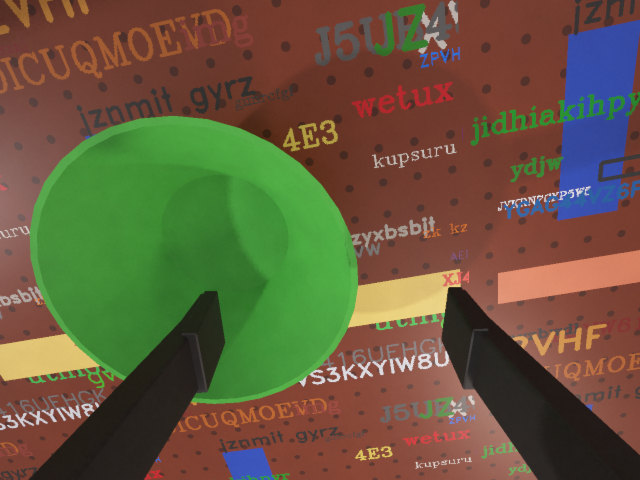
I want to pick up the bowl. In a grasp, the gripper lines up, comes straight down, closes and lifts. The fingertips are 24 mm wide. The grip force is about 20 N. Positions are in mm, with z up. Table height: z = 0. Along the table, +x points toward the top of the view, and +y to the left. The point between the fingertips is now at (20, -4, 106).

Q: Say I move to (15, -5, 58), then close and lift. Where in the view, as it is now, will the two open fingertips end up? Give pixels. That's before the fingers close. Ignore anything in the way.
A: (246, 272) and (417, 269)

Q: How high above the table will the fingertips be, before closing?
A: 58 mm

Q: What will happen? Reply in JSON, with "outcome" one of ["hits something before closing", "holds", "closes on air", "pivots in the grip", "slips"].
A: {"outcome": "pivots in the grip"}

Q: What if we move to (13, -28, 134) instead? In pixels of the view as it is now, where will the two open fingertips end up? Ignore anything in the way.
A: (271, 380) and (531, 377)

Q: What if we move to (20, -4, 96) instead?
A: (227, 303) and (436, 299)
